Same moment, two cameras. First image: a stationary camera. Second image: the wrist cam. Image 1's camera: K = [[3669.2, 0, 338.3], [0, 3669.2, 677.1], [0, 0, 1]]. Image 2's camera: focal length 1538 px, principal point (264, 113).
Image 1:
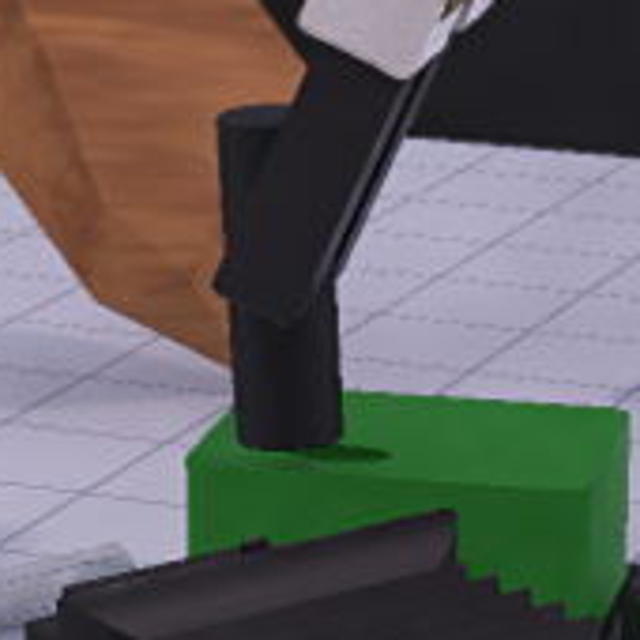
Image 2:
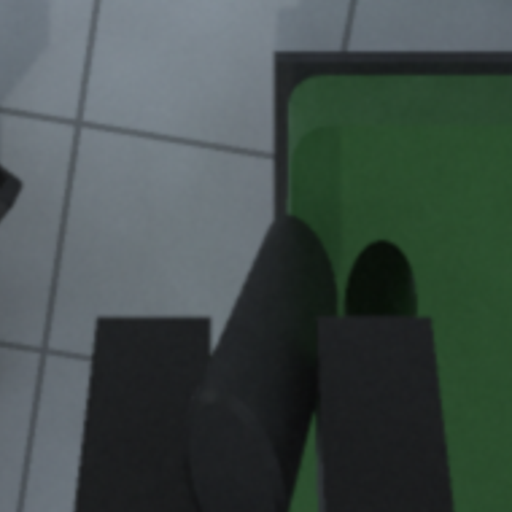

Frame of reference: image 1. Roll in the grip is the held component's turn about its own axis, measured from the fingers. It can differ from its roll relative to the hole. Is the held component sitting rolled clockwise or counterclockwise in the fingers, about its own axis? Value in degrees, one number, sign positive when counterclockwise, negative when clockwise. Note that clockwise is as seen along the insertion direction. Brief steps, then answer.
Across its tip, its midline runs from (243, 445) to (338, 440)
Square in the fingers, that would run from (244, 440) to (336, 444)
So it's rolled about 14° counterclockwise
Final answer: +14
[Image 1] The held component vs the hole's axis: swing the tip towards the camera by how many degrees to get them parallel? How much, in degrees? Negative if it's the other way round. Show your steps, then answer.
If it were straight, the held component would be seen about 73° from end-on
It's seen about 66° from end-on
Its rear end leans 73 - 66 = 7° towards the camera, so its tip points away from the camera
Final answer: +7
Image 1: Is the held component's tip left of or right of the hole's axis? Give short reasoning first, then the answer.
Tip at (290, 442), hole at (338, 453)
Gap along the axis ≈ 3.5 mm
Pushed straight in, it lands at (290, 468)
Its miss has a component of 47.3 px left
Scale that way ≈ 7.68 px/mm
Offset = 47.3 / 7.68 = 6.2 mm
Final answer: Left
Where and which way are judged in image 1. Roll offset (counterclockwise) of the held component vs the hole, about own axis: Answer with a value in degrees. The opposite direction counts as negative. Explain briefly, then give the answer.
Across its tip, its midline runs from (243, 445) to (338, 440)
Matched to the hole, that would run from (244, 440) to (336, 444)
So it's rolled about 14° counterclockwise
Final answer: +14
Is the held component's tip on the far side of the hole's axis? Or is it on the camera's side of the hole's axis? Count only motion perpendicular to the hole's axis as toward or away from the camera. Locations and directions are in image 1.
Camera's side
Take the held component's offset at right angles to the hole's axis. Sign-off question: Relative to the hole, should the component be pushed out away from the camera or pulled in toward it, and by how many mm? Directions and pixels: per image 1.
Out away from the camera, 6.9 mm
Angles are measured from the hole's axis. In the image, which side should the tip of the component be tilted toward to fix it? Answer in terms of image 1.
Left
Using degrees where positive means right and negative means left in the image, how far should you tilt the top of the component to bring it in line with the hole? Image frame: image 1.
3°
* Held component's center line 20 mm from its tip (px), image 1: (282, 297)
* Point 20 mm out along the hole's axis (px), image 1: (338, 304)
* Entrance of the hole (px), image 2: (380, 307)
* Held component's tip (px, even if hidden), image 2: (301, 279)
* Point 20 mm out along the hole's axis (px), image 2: (397, 389)
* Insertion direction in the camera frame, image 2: [0.00, -0.24, 0.97]
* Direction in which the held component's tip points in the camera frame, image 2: [0.13, -0.22, 0.97]
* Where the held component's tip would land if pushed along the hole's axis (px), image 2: (300, 267)
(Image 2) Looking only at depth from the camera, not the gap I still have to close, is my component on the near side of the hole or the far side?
It's on the near side.
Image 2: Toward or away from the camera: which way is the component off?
Toward the camera
